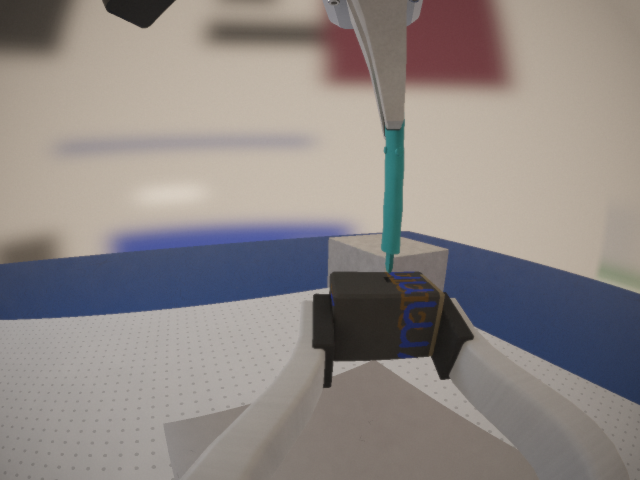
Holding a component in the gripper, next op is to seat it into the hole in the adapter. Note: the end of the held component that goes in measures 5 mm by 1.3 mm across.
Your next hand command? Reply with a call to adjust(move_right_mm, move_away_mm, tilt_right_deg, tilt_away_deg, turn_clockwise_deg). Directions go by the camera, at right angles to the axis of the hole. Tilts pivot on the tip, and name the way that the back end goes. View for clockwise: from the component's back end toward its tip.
adjust(-0.1, 0.1, 0, 0, 0)

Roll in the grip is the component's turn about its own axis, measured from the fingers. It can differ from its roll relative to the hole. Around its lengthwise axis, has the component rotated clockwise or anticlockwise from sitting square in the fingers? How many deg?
Hard to tell from this view: probably between 1.0° clockwise and 30.0° anticlockwise. A closer look or another angle would help.

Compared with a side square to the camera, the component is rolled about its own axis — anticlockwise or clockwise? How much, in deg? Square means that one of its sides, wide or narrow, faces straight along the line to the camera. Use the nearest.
Unclear from this view: probably between 5.0° anticlockwise and 36.0° anticlockwise. A closer look or another angle would help.

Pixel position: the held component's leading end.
(388, 271)

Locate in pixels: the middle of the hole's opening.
(387, 279)

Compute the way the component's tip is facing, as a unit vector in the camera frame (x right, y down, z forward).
[-0.01, 0.97, 0.23]

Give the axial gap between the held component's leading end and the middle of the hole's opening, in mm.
2.7 mm

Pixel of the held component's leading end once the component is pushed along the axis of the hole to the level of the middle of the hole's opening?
(387, 279)

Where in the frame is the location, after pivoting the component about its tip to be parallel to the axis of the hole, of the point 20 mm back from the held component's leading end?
(392, 210)
